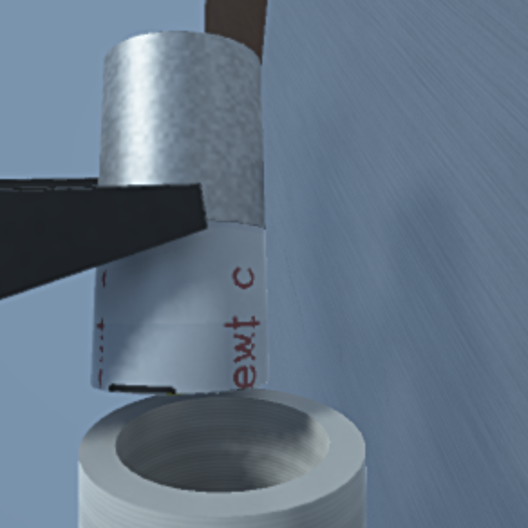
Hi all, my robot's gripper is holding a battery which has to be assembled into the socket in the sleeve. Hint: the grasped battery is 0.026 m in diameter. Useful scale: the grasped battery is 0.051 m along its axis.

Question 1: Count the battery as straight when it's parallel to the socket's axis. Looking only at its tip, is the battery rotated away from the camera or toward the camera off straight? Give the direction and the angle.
Toward the camera, 11.3°

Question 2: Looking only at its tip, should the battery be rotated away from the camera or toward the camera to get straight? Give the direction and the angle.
Away from the camera, 11.3°

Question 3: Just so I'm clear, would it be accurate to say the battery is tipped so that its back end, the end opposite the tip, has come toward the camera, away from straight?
No

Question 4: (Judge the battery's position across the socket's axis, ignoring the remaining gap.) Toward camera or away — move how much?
10.0 mm toward the camera.

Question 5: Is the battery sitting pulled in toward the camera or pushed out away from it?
Pushed out away from the camera, 10.0 mm.

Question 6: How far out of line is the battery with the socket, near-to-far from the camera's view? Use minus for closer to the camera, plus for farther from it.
+10.0 mm

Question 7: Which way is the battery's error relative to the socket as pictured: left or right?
Left

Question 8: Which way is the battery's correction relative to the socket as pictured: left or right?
Right
